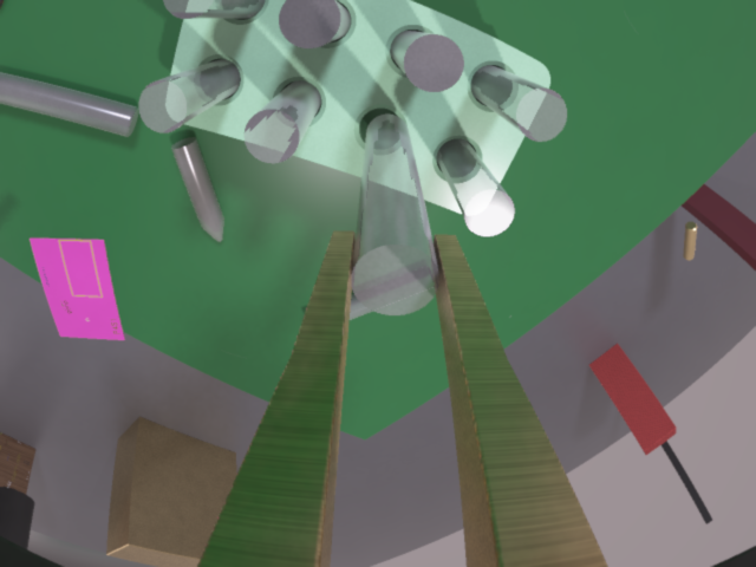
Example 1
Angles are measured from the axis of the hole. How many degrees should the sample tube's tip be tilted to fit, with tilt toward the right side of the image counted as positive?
-2°
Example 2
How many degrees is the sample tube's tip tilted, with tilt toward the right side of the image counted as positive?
2°
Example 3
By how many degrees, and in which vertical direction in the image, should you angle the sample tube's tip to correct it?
2° down
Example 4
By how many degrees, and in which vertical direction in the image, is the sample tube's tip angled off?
2° up
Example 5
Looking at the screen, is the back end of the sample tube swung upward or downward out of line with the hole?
downward
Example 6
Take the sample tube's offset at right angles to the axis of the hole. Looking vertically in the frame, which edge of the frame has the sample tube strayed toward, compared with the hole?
The top edge
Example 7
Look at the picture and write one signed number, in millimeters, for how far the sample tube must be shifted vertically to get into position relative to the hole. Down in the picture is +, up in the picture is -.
+1.0 mm
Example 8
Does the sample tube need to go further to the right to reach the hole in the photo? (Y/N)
N
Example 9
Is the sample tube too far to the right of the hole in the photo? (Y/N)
Y
